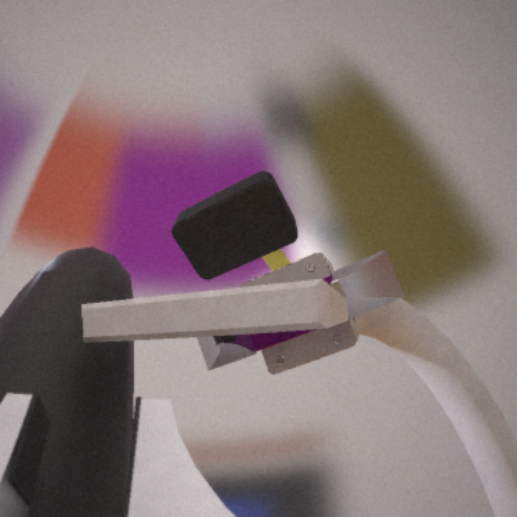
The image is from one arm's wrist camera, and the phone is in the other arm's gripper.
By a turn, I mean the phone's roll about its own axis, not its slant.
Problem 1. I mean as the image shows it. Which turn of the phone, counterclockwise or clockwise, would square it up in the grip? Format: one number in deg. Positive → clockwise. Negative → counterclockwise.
-16

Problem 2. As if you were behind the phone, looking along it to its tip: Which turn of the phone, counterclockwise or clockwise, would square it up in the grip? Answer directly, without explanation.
clockwise

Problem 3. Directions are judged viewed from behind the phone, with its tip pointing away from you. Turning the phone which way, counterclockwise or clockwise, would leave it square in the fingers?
clockwise
